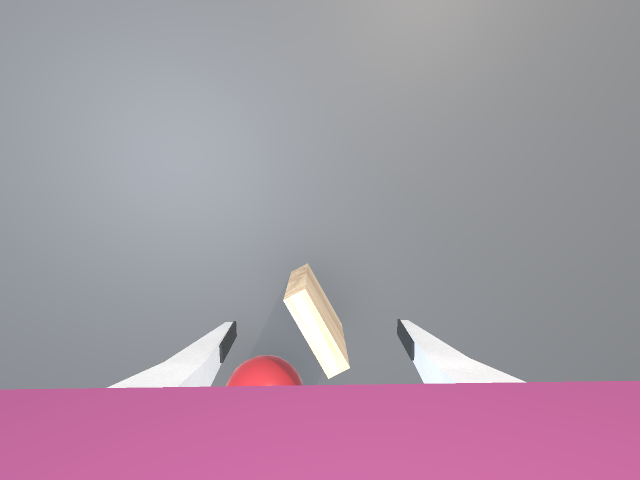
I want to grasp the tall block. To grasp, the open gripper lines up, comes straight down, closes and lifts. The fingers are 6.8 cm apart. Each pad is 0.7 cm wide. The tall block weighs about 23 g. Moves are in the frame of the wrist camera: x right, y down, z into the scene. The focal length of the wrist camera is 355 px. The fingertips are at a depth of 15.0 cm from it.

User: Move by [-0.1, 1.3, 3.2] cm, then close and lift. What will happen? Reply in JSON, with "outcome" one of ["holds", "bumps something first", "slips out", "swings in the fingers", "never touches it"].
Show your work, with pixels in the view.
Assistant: Open fingertips: [249, 339] and [382, 337]
Their height above the table: 6.5 cm
Way in: clear.
Between the pads: nothing. They close 0.4 cm short of it.
Answer: {"outcome": "never touches it"}
